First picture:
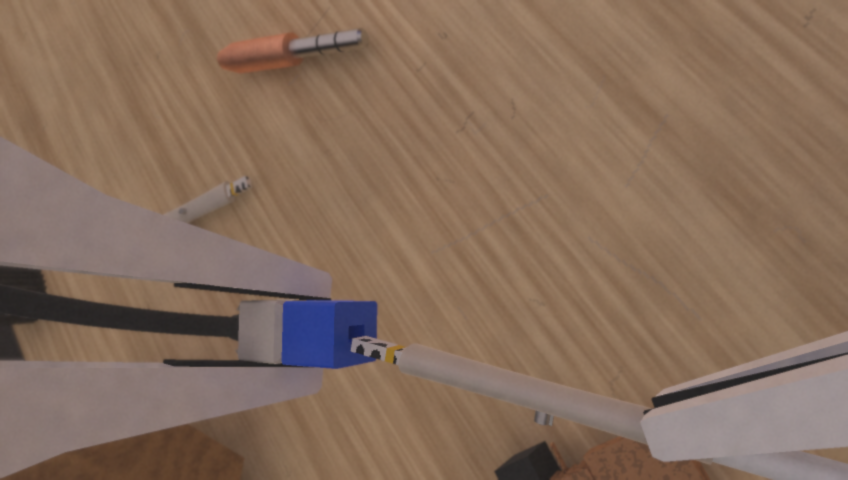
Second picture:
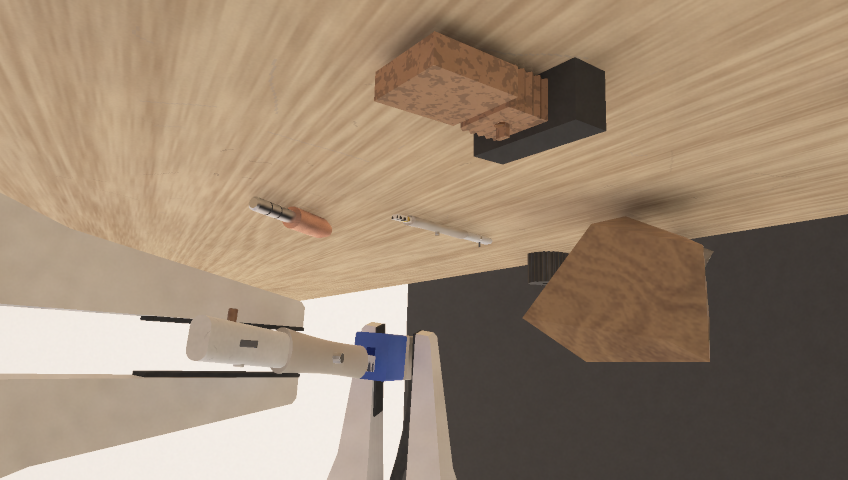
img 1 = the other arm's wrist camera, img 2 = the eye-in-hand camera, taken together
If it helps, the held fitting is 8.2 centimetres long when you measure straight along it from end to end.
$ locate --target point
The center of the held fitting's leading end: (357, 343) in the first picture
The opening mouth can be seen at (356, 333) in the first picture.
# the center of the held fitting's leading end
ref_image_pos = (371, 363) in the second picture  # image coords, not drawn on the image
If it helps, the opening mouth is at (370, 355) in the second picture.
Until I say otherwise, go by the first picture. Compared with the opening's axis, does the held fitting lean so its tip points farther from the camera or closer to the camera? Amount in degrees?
Closer, 5 degrees
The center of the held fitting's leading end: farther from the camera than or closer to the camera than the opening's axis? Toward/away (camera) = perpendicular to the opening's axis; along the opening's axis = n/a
Closer
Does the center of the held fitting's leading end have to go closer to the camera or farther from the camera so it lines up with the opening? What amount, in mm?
Farther, 1.9 mm
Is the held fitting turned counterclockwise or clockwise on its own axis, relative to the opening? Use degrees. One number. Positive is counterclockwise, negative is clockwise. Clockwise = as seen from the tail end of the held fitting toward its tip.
1
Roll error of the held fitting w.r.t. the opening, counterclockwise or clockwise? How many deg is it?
Counterclockwise, 1 degree
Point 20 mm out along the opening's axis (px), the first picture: (458, 338)
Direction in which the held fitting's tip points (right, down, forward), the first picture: [-0.89, -0.17, 0.42]
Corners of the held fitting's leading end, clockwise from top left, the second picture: (368, 355), (375, 356), (374, 372), (366, 371)
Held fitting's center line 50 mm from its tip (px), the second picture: (293, 352)
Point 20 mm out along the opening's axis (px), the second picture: (331, 355)
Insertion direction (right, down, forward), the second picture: [0.41, 0.19, 0.89]
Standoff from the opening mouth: 1.8 mm
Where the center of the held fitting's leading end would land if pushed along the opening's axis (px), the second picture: (374, 363)
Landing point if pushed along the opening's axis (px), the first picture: (349, 342)
